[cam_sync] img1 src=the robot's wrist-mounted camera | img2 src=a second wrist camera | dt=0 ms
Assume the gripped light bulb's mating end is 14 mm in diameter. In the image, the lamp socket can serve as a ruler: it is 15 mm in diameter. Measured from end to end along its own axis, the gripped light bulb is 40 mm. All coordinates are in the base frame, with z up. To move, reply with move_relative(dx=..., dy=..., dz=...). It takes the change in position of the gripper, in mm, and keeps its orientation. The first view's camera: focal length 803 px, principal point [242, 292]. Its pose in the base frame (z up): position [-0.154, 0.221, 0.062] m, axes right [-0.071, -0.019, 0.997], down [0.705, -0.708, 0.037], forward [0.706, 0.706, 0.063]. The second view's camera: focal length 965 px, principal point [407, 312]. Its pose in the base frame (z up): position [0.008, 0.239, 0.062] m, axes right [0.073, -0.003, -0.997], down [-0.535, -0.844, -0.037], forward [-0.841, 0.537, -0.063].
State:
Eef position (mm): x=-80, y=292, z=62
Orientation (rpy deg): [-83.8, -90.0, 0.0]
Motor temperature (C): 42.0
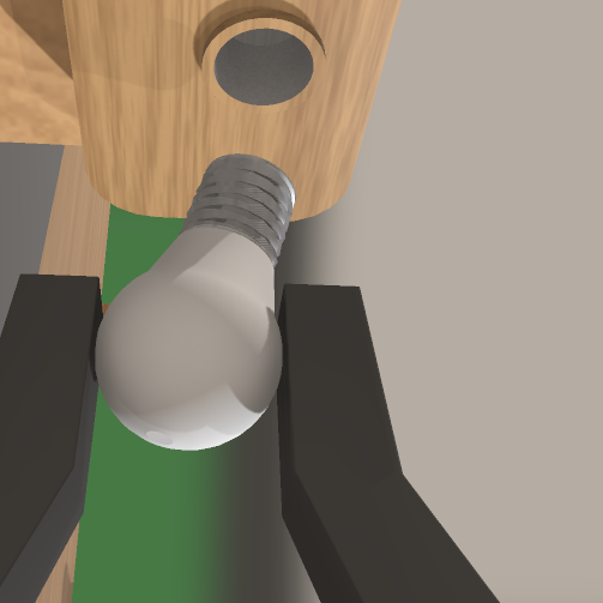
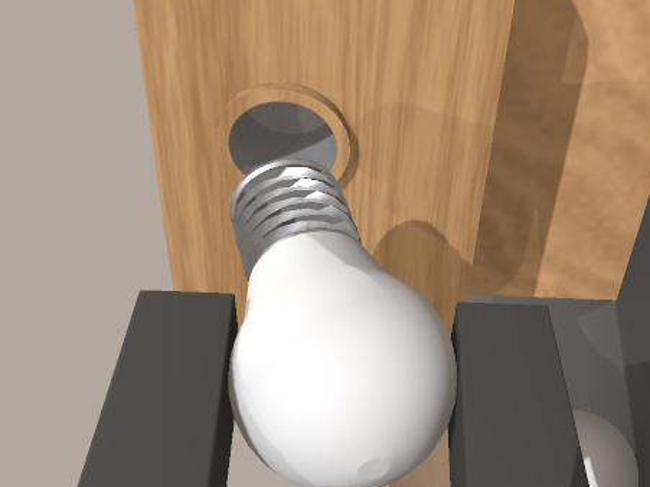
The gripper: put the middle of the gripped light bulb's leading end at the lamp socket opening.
move_relative(dx=-9, dy=17, dz=2)
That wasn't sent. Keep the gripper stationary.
move_relative(dx=0, dy=0, dz=0)
